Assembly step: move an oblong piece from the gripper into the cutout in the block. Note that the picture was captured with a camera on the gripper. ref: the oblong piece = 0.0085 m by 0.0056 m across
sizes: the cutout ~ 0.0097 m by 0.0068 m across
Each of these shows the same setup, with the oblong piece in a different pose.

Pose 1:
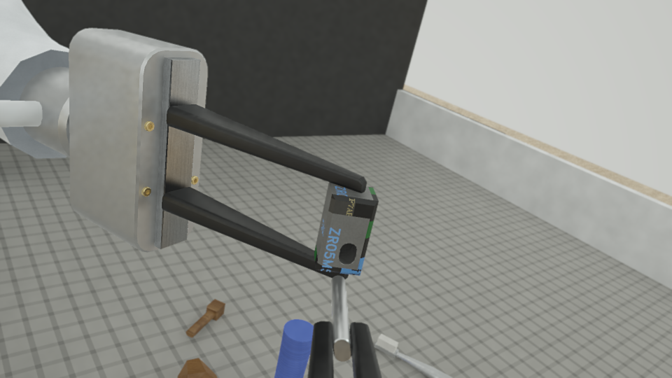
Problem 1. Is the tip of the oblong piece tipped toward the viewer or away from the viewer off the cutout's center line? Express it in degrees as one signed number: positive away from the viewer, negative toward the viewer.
6
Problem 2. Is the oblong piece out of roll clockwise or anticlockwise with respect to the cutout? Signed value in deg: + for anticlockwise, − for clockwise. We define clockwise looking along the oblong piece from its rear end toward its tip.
17
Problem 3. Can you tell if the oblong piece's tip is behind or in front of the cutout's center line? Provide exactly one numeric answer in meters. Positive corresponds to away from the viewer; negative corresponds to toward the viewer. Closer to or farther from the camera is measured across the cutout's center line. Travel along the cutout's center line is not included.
0.0072
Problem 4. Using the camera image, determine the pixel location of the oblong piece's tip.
[338, 284]
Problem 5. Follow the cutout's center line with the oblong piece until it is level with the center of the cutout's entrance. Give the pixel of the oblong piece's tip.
[336, 272]

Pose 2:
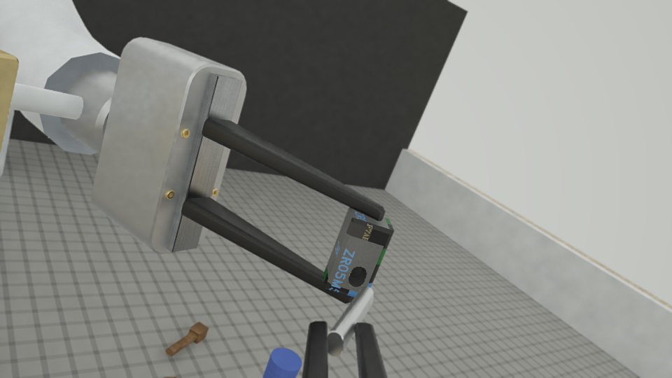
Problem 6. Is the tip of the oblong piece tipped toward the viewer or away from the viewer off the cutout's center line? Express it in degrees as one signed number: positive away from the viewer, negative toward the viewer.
12
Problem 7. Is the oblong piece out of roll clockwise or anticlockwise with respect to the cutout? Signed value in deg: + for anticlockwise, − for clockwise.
17
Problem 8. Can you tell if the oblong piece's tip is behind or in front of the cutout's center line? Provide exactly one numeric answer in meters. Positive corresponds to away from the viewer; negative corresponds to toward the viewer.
-0.0001
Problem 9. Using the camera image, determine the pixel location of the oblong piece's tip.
[366, 296]
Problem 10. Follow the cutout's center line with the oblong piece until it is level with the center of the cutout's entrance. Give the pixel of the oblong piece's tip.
[361, 276]

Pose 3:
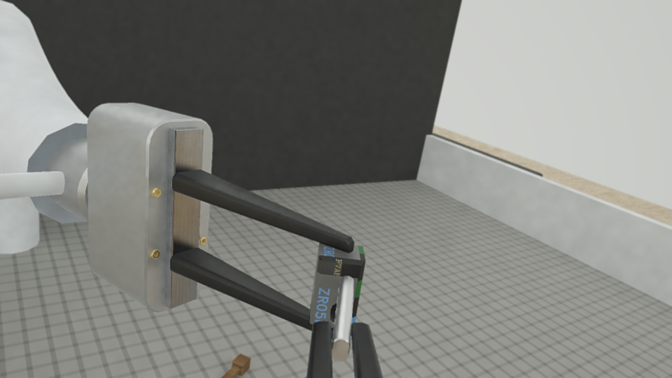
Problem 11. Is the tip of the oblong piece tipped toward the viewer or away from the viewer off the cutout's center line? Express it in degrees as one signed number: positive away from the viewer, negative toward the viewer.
1
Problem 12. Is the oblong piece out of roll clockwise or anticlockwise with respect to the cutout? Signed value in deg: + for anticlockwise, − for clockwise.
-2
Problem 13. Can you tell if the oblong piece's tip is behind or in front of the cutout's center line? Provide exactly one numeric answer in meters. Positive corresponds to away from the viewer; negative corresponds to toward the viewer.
-0.0153
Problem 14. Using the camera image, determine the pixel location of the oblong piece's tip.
[346, 285]
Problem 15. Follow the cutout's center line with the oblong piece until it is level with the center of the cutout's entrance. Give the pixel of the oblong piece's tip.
[345, 279]

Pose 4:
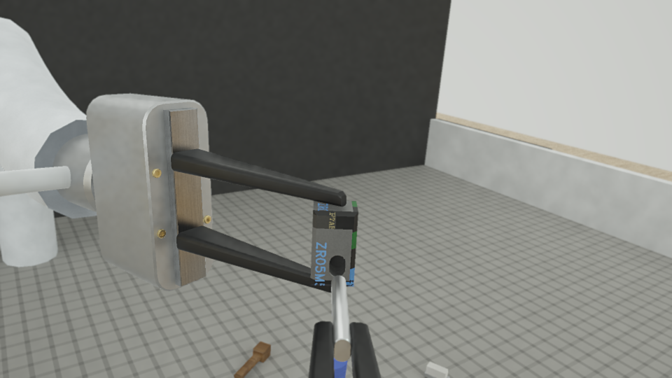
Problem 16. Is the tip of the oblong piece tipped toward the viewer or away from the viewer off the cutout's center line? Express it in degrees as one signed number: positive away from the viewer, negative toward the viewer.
0
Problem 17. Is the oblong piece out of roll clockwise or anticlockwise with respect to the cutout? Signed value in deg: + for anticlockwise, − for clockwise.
0
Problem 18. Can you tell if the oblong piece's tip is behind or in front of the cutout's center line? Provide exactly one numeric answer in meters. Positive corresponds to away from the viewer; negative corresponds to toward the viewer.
0.0000
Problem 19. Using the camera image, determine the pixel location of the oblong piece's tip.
[338, 284]
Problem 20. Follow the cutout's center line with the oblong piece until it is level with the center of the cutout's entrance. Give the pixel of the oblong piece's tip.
[337, 266]

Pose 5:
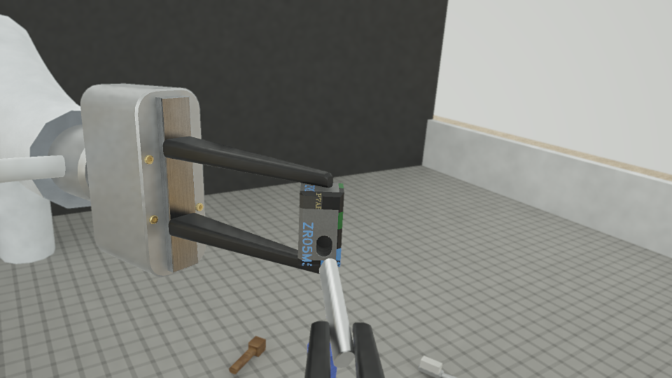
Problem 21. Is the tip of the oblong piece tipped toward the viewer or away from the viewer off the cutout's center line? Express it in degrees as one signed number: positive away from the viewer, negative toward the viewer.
-18
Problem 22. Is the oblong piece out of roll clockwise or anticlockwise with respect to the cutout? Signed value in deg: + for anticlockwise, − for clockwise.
-23
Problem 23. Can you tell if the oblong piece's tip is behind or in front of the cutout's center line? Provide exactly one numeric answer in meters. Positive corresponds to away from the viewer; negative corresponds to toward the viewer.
-0.0021
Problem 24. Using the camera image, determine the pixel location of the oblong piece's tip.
[327, 266]
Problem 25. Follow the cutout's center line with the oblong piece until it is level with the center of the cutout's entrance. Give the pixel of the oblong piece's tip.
[327, 241]

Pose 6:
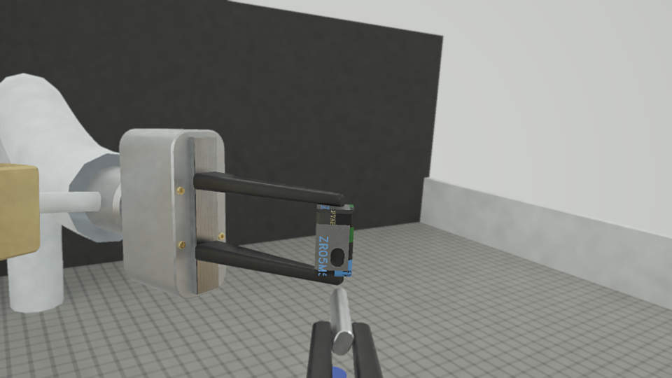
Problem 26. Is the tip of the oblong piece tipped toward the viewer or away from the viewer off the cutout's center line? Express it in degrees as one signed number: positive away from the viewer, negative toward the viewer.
2
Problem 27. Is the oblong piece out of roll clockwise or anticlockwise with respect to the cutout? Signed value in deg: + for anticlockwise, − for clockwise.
-23
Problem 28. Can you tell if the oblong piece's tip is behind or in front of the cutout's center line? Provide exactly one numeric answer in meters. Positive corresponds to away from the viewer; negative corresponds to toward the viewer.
0.0002
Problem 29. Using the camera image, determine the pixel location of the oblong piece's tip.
[337, 297]
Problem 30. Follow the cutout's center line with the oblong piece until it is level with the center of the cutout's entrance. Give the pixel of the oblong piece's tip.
[334, 258]

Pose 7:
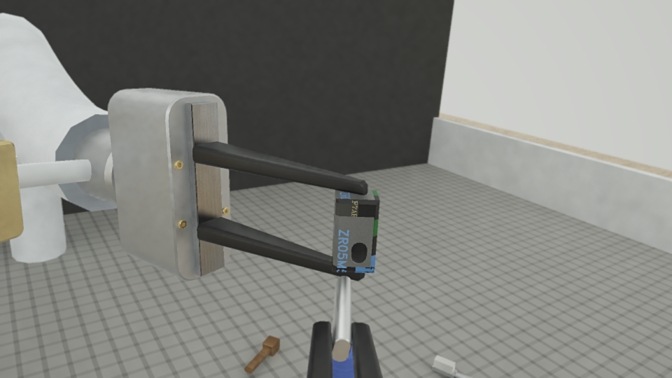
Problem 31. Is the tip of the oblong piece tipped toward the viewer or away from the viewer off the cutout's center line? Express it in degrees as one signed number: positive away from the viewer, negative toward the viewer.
1
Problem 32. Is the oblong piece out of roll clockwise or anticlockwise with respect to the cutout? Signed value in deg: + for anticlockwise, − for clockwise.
-13
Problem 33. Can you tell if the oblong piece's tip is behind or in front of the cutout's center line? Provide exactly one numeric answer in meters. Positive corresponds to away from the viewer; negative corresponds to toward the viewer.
0.0017
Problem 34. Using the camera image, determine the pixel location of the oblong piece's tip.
[343, 285]
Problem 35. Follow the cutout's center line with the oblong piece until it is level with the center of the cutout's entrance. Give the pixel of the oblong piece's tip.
[341, 258]

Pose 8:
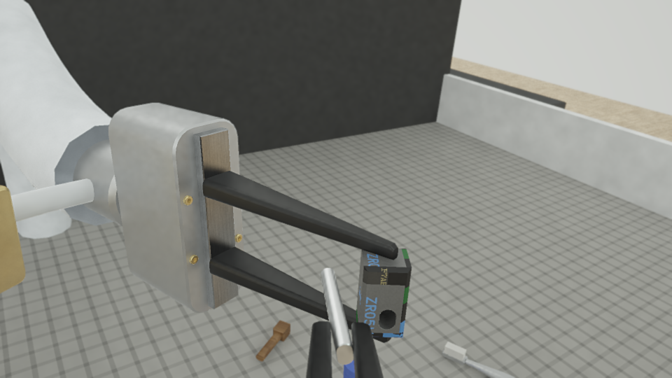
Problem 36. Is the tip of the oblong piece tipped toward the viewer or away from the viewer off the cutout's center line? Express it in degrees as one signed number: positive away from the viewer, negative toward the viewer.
-1
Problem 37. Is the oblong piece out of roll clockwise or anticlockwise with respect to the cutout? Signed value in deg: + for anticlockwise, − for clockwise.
9
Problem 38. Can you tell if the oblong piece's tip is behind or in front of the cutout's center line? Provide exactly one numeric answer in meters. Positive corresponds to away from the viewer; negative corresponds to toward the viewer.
-0.0233
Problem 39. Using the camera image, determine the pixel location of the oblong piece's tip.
[328, 276]
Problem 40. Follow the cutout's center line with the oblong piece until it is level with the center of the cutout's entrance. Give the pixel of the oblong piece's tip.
[328, 276]
